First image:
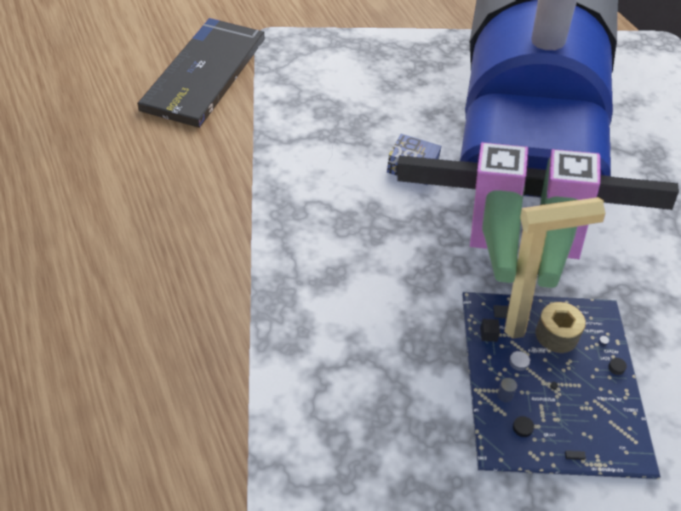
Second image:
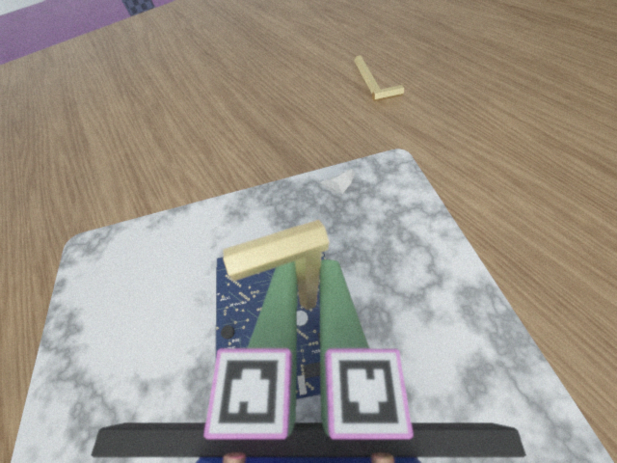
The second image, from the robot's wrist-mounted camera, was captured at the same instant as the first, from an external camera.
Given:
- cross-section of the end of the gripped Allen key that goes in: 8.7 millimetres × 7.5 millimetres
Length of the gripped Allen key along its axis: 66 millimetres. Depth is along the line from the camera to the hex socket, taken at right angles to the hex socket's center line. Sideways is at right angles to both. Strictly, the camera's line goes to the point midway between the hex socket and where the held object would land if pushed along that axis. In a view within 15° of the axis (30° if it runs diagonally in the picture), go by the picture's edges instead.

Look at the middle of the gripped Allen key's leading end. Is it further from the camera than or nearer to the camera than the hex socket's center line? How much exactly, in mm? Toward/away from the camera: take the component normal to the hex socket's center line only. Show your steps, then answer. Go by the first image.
The first image: tip at (515, 330), hex socket at (563, 319)
The second image: tip at (308, 301), hex socket at (266, 353)
Let g be the gap along the axis, d the offset away from the first image's camera, and s the offset to the right in the first image
s ≈ -15.8 mm
In the first image it looks -11.5 mm out along the axis: 0.65 g + 0.76 d + 0.03 s = -11.5
In the second image it looks -26.9 mm across the axis (down is positive): 1.0 d + 0.07 s = -26.9
Solving: g = 13.2 mm, d = -25.8 mm
Answer: 25.8 mm nearer
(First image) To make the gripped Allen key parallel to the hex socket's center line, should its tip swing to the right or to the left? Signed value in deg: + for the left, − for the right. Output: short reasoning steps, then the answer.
Tip at (515, 330)
50 mm back along its center line: (532, 243)
If it were straight, that would be at (546, 244)
The difference has a component of 13.3 px to the left
At about 2.99 px/mm, that's 13.3 / 2.99 = 4.4 mm
Its rear end leans asin(4.4 / 50) = 5° that way, so its tip points to the right
Answer: 5
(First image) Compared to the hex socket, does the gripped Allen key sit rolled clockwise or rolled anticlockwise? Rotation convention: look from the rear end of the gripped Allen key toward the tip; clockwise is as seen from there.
Anticlockwise
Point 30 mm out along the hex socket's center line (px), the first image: (583, 272)
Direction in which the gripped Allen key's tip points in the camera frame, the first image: [0.04, 0.67, 0.74]
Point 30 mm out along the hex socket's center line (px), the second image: (248, 346)
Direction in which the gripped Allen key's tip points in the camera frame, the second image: [0.00, 0.50, 0.87]
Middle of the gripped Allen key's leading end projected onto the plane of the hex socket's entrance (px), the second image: (310, 307)
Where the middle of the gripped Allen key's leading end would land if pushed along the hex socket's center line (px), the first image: (508, 349)
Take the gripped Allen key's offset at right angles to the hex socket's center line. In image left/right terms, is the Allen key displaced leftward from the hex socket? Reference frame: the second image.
No
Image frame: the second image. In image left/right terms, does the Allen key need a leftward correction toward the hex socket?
Yes
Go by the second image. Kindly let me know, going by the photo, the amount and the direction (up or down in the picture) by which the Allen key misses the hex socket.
Up, 21.1 mm
